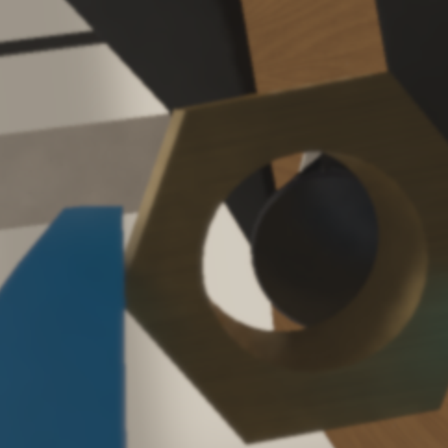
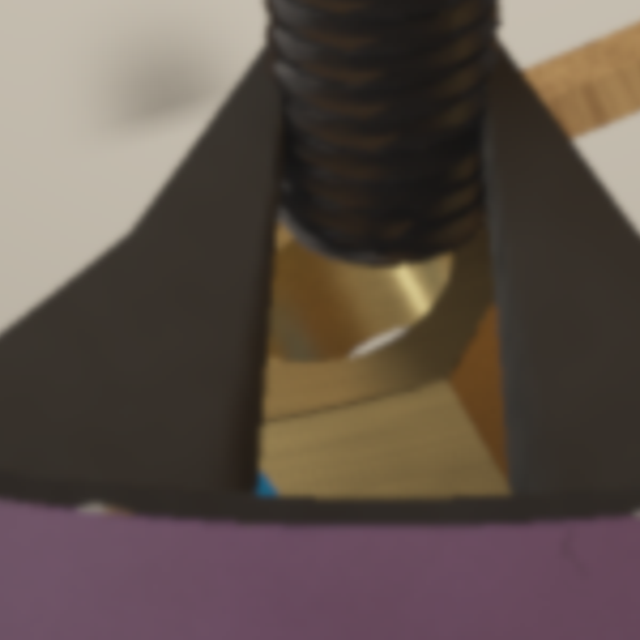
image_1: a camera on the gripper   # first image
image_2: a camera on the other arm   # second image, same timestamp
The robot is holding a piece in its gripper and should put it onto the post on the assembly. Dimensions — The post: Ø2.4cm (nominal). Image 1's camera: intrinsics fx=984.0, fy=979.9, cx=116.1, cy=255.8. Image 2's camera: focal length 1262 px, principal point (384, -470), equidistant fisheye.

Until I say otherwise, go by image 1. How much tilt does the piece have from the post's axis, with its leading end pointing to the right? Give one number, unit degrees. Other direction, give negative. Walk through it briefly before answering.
Leading end at (284, 239)
20 mm back along its center line: (314, 263)
If it were straight, that would be at (250, 276)
The difference has a component of 61.9 px to the right
At about 8.96 px/mm, that's 61.9 / 8.96 = 6.9 mm
Its tail end leans asin(6.9 / 20) = 20° that way, so its leading end points to the left
Final answer: -20

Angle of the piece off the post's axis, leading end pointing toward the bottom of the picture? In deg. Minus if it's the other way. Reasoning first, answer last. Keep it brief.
Leading end at (284, 239)
20 mm back along its center line: (314, 263)
If it were straight, that would be at (250, 276)
The difference has a component of 15.9 px toward the top of the picture
At about 8.65 px/mm, that's 15.9 / 8.65 = 1.8 mm
Its tail end leans asin(1.8 / 20) = 5° that way, so its leading end points toward the bottom of the picture
Final answer: +5

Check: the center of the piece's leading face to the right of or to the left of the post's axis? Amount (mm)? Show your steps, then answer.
Leading end at (284, 239), post at (331, 255)
Gap along the axis ≈ 8.0 mm
Pushed straight on, it lands at (295, 227)
Its miss has a component of 37.6 px to the left
Scale that way ≈ 7.32 px/mm
Offset = 37.6 / 7.32 = 5.1 mm
Final answer: 5.1 mm left

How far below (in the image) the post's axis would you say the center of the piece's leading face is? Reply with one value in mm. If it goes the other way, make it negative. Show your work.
Leading end at (284, 239), post at (331, 255)
Gap along the axis ≈ 8.0 mm
Pushed straight on, it lands at (295, 227)
Its miss has a component of 25.3 px toward the top of the picture
Scale that way ≈ 7.06 px/mm
Offset = 25.3 / 7.06 = 3.6 mm
Final answer: -3.6
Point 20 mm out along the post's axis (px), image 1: (306, 293)
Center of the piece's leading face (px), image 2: (343, 282)
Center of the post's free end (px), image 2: (383, 203)
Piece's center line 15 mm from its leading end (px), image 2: (392, 367)
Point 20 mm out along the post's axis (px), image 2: (383, 328)
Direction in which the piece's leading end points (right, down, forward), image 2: [-0.36, -0.93, -0.13]
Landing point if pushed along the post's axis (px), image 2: (342, 229)

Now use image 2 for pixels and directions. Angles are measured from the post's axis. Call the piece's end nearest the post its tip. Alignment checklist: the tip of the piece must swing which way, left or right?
right

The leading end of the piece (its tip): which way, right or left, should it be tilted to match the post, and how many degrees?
Right, 21°
